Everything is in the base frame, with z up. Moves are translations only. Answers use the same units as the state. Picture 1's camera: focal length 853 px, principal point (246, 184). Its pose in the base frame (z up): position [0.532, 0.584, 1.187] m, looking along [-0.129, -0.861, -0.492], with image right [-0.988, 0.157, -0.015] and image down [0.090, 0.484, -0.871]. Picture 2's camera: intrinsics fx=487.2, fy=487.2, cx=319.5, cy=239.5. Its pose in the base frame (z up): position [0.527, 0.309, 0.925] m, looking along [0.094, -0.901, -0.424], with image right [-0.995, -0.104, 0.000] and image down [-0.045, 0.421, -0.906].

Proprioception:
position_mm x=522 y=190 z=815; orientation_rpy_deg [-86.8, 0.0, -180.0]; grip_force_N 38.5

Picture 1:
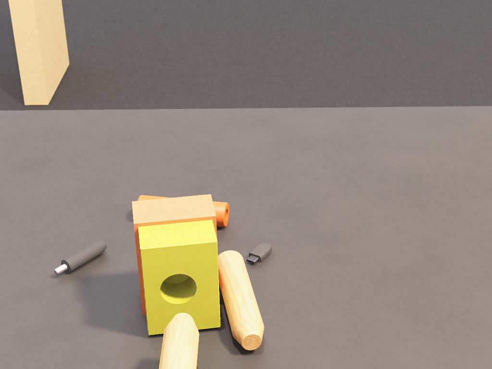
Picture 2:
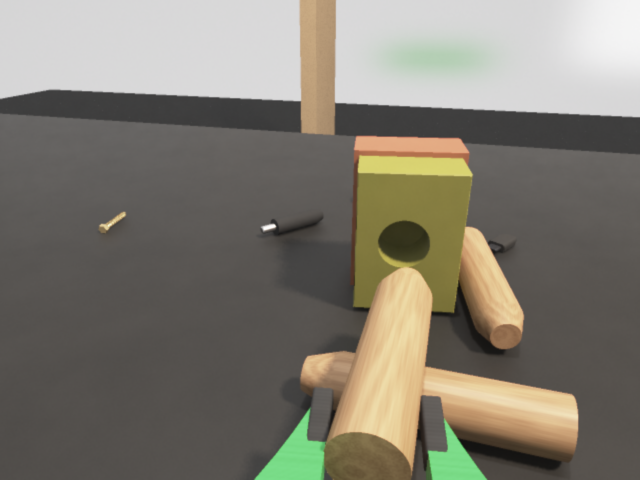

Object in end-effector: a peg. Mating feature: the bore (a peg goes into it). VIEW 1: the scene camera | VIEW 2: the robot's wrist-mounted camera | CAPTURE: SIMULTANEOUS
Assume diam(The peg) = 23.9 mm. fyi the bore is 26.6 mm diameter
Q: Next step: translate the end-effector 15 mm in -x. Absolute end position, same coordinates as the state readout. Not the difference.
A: x=507 y=190 z=815
